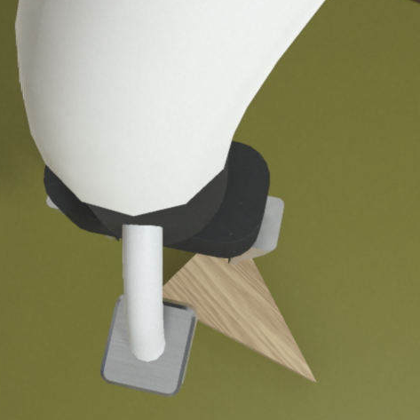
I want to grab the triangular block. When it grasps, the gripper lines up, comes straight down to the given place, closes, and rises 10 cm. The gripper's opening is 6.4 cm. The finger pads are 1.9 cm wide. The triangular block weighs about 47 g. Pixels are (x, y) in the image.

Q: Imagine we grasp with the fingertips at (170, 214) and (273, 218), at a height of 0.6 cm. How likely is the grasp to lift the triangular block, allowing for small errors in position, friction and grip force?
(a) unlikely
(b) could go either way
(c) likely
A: b
